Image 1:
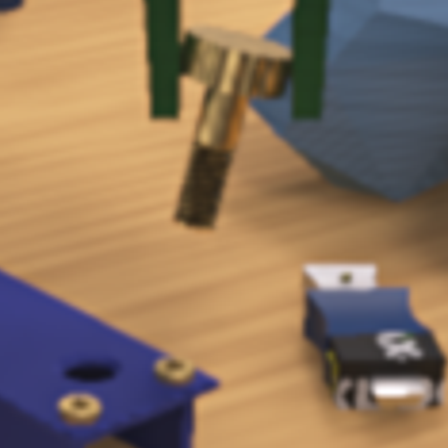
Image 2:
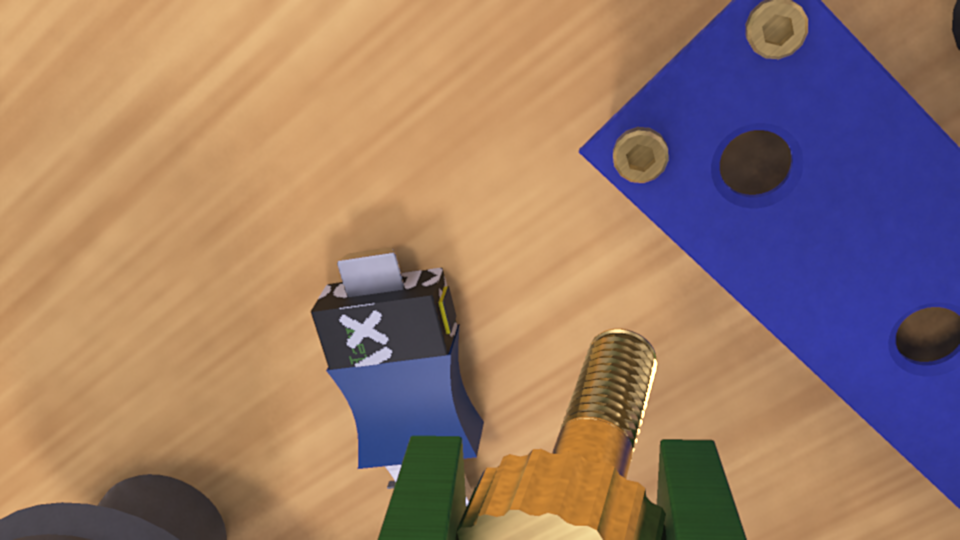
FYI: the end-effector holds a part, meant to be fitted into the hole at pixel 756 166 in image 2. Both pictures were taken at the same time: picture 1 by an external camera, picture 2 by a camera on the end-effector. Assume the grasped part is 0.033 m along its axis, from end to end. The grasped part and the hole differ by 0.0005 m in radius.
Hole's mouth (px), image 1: (89, 367)
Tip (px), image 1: (193, 224)
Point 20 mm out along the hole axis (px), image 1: (92, 260)
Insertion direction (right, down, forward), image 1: [-0.04, 0.92, 0.38]
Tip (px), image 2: (623, 354)
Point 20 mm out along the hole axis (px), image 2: (784, 228)
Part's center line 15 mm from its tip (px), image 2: (595, 444)
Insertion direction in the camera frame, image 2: [0.13, -0.42, 0.90]
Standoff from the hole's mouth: 20.4 mm
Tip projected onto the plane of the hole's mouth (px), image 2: (621, 277)
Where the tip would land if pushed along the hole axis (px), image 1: (187, 331)
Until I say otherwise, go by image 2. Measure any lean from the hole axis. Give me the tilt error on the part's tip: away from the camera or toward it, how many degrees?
Toward the camera, 6°
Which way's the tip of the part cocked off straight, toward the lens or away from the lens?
Toward
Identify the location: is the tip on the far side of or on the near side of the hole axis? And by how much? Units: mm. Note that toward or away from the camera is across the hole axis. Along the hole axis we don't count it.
11.5 mm to the far side
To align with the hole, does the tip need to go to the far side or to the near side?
Near side
